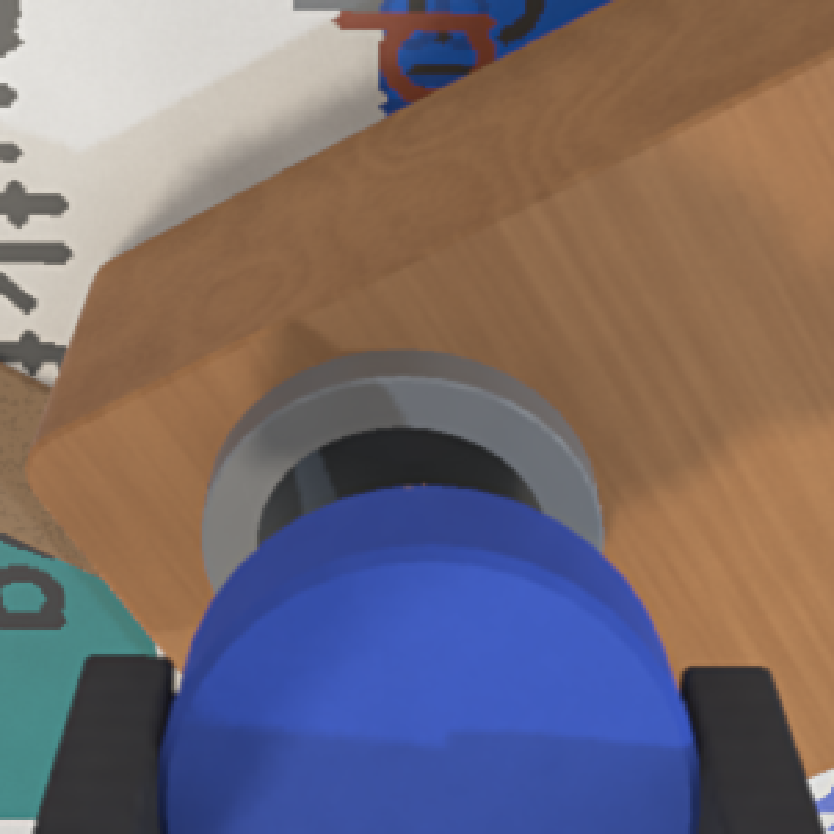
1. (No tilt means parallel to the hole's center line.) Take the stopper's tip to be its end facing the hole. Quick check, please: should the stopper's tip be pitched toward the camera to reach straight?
Yes

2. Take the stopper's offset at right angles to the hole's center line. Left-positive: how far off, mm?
-2.2 mm

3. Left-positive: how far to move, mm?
2.2 mm

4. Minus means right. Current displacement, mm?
-2.2 mm
